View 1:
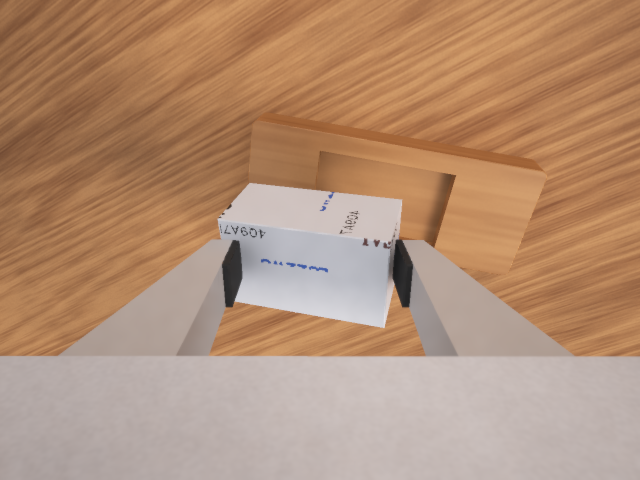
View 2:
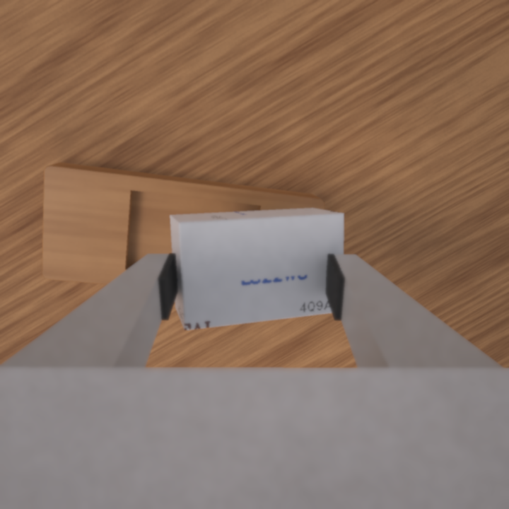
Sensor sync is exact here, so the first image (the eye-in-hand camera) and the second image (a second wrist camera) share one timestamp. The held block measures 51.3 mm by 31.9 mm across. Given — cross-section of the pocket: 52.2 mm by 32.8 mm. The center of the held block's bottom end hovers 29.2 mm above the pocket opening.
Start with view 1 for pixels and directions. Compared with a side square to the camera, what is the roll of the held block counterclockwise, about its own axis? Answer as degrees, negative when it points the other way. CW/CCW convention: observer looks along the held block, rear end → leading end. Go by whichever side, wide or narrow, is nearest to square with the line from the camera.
23
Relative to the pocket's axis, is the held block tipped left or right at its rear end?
left
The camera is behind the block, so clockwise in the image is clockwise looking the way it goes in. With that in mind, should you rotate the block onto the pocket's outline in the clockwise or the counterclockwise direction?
Rotate it in the clockwise direction.
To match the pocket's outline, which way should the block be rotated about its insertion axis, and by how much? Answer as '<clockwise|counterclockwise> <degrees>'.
clockwise 8
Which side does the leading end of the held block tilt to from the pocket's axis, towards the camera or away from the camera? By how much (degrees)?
towards, 7 degrees
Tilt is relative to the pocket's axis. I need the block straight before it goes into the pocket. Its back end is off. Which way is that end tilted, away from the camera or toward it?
Away from the camera.
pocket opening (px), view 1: (378, 202)
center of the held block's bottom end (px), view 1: (324, 231)
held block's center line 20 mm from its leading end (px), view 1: (306, 265)
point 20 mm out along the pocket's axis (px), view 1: (377, 223)
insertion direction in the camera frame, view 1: [0.13, -0.46, 0.88]
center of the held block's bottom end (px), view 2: (245, 256)
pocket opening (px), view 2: (193, 237)
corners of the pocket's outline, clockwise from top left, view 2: (130, 190), (260, 205), (249, 280), (125, 269)
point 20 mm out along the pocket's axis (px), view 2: (193, 250)
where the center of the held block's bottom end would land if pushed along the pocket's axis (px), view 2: (237, 236)
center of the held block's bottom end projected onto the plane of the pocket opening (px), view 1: (333, 199)
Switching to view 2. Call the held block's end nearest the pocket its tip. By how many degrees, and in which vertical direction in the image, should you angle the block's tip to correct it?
6° up
